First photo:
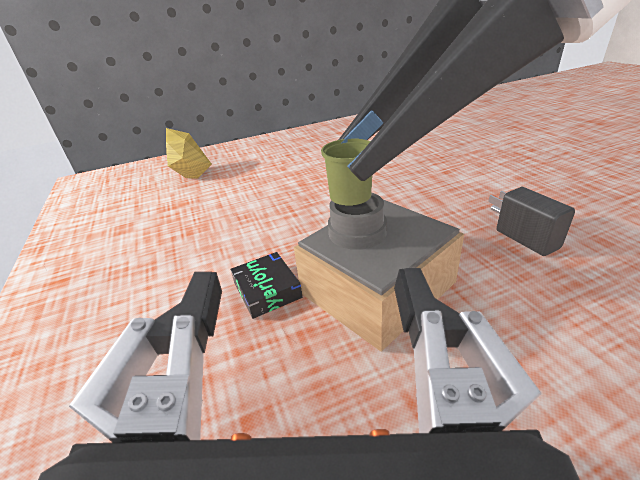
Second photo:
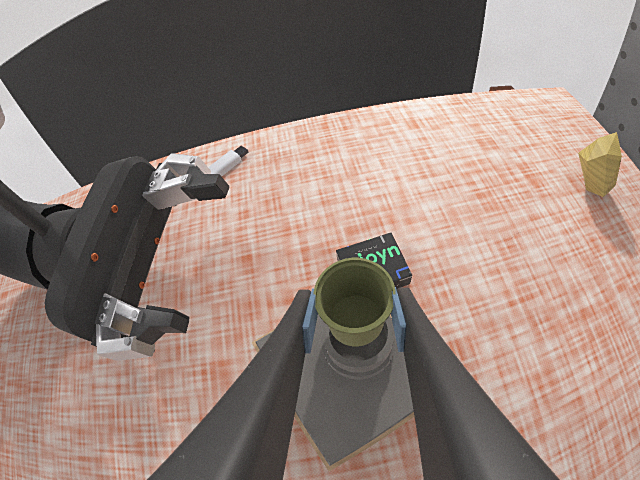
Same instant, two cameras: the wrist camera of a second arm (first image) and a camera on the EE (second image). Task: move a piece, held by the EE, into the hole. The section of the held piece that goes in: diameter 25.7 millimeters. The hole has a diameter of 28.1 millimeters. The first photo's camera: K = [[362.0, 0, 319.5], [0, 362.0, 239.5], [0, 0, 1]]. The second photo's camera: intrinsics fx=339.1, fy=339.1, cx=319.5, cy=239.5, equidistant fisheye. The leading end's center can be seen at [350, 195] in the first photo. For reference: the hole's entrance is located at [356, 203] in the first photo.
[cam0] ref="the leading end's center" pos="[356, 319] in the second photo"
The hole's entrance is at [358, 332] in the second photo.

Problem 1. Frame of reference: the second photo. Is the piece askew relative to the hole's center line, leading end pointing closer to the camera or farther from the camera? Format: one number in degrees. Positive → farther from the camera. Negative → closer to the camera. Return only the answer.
0
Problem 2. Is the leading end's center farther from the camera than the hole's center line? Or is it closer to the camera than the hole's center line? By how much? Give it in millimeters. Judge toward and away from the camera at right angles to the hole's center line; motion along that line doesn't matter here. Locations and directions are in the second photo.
Farther, 4.0 mm
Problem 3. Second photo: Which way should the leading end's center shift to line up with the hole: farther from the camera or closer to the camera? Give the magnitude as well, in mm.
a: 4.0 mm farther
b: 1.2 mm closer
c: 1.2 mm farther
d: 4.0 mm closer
d
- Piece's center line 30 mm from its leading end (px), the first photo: [348, 148]
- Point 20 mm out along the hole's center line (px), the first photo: [355, 174]
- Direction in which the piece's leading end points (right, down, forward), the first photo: [0.08, 0.82, 0.57]
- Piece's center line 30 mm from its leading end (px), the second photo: [354, 293]
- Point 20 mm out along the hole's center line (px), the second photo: [357, 318]
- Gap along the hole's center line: 7.1 mm
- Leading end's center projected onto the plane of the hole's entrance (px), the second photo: [356, 324]
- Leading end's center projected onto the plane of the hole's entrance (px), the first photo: [350, 205]
